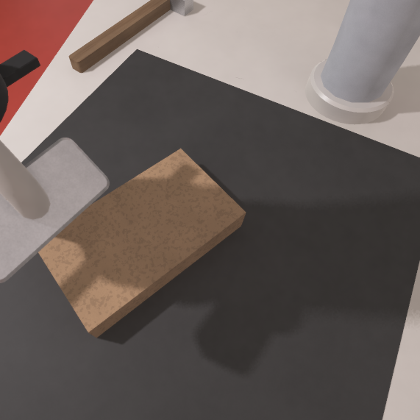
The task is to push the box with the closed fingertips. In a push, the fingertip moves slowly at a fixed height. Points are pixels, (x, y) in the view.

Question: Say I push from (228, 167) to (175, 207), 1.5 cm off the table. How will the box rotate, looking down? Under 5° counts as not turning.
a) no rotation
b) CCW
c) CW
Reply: a
